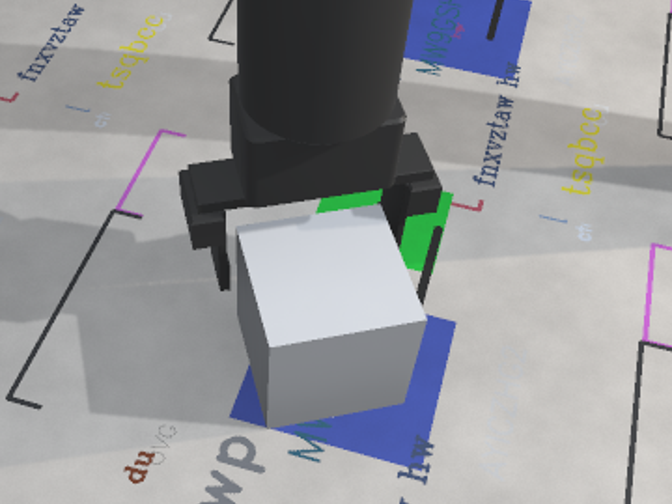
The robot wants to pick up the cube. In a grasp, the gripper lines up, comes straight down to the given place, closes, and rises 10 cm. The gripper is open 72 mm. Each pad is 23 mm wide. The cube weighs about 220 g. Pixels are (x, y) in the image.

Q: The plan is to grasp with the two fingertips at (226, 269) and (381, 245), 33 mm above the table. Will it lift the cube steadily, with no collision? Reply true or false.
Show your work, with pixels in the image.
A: Way in: clear.
The fingers overlap it by 30 mm from their tips.
Width at the pads: 62 mm
Once gripped, the pads press on it head-on.
Weight: about 220 g
Center of mass: (322, 317), 30 mm horizontally from the middle of where it's gripped
The pads can hold that.
Answer: true
